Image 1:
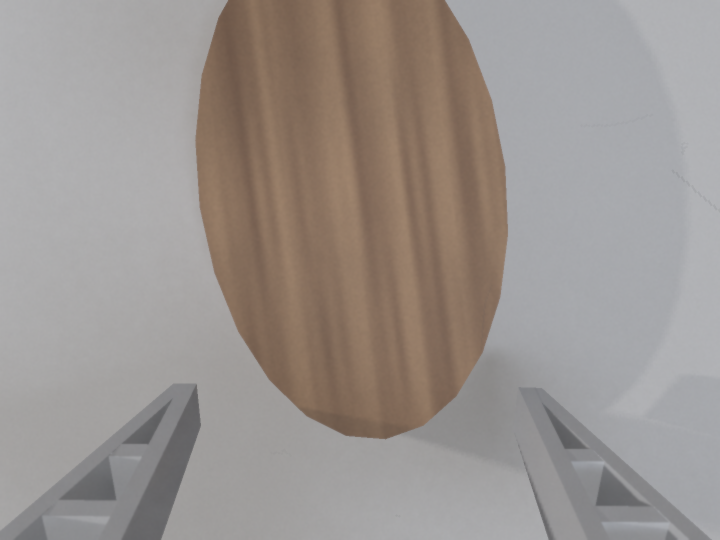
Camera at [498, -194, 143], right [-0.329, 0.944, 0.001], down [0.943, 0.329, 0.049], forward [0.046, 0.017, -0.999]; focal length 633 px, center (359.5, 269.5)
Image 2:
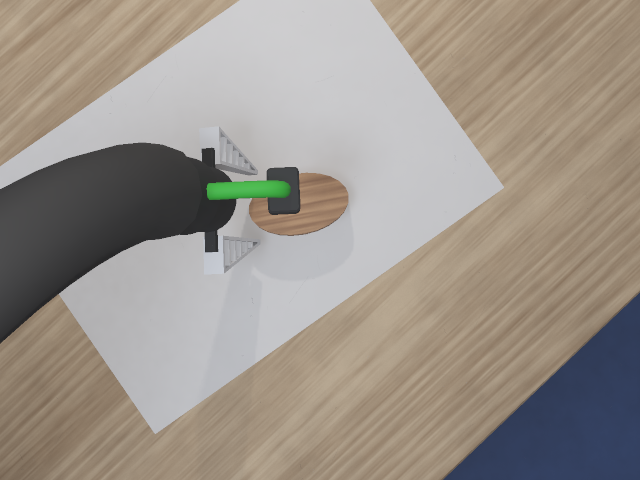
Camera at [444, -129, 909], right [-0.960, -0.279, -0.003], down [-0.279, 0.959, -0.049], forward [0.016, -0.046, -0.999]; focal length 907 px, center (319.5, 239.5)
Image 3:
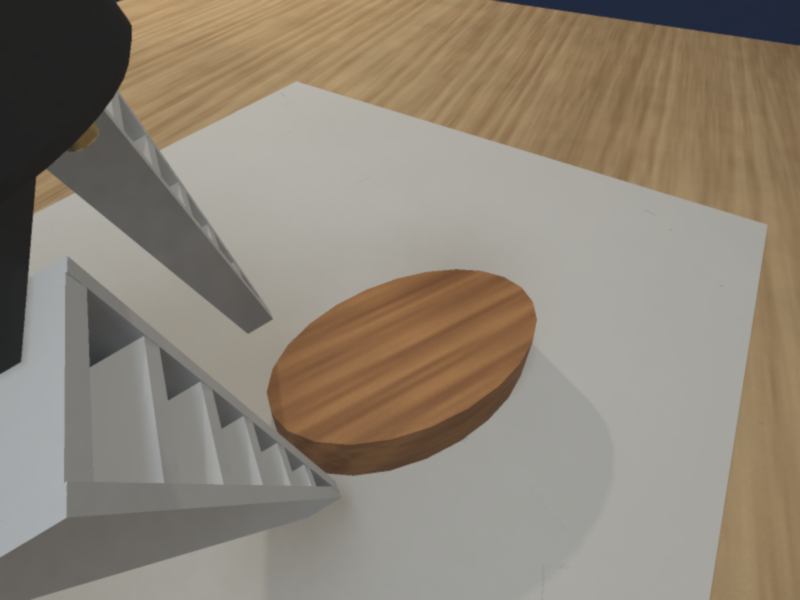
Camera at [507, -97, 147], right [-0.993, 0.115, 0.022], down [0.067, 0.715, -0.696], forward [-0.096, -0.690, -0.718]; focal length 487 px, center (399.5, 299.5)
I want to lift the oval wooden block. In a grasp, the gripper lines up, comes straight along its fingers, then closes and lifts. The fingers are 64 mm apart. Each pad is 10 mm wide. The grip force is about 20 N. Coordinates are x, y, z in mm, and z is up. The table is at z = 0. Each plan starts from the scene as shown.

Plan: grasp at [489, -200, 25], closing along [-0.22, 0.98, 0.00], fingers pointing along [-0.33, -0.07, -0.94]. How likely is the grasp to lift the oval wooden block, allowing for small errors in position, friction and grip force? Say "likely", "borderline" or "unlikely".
unlikely

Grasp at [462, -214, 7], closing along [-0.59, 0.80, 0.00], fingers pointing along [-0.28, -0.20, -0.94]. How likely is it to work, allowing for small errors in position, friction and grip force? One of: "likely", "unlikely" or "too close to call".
likely

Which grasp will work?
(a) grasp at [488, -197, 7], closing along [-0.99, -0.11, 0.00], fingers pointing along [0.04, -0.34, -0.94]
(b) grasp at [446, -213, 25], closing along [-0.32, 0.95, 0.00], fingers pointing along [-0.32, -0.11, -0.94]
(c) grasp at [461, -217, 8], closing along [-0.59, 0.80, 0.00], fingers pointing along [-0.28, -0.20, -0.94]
(c)

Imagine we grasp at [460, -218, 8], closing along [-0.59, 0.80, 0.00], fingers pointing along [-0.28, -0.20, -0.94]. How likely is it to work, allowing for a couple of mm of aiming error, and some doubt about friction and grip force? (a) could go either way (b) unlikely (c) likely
c
